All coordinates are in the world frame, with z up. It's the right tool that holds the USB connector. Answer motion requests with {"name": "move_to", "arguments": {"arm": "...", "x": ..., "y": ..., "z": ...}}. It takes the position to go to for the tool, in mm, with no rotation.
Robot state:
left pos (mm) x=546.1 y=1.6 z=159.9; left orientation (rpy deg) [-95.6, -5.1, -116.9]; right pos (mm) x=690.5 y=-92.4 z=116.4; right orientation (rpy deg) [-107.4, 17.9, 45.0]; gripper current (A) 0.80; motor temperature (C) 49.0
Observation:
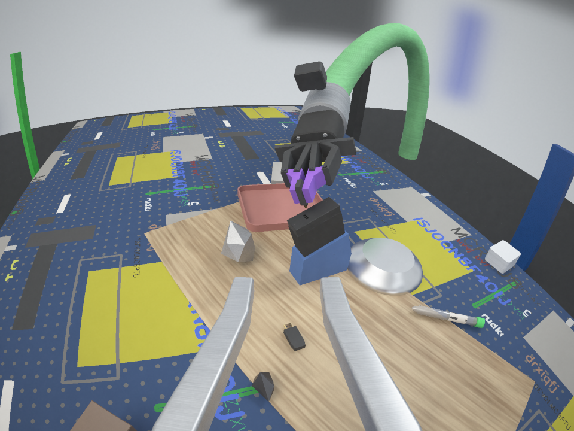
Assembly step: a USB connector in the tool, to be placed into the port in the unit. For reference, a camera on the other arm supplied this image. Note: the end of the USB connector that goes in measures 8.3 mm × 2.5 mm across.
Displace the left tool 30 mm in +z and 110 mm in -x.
{"name": "move_to", "arguments": {"arm": "left", "x": 436.1, "y": 1.6, "z": 189.9}}
